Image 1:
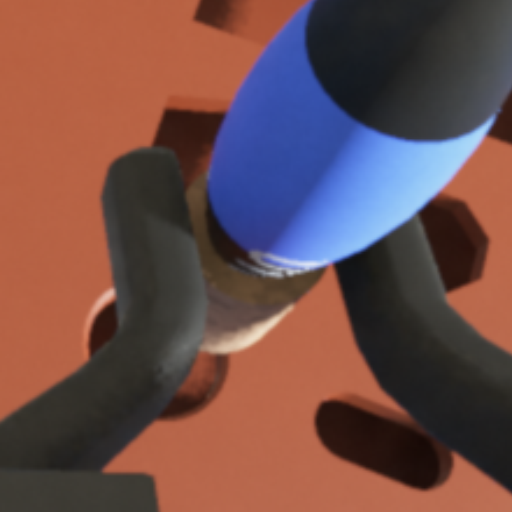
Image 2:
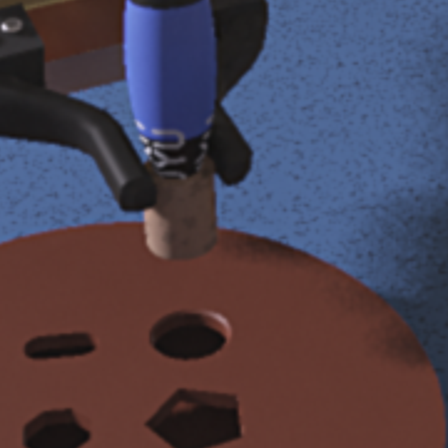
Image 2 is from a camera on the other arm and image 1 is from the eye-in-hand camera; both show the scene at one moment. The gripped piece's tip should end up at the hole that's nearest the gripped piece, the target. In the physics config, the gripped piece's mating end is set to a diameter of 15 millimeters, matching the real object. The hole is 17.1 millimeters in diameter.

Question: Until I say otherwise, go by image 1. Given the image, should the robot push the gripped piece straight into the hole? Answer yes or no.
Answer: Yes. It's lined up and straight, so push it straight in.
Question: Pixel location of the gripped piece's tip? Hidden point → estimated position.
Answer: (207, 287)
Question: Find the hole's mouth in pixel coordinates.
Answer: (156, 348)
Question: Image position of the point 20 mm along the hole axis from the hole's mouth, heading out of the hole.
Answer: (196, 300)
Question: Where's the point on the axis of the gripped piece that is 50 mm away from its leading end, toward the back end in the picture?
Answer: (380, 82)
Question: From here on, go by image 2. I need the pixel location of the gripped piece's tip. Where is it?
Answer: (182, 241)
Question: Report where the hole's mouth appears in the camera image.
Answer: (189, 334)
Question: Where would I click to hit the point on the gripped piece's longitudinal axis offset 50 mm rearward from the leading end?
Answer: (168, 19)
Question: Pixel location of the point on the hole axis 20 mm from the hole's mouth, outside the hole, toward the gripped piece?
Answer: (184, 259)
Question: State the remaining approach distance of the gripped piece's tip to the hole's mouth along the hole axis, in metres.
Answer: 0.0247 m
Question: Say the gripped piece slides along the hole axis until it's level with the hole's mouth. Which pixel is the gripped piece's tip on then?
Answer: (189, 334)
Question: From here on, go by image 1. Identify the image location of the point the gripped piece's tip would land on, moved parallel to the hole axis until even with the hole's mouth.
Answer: (156, 348)
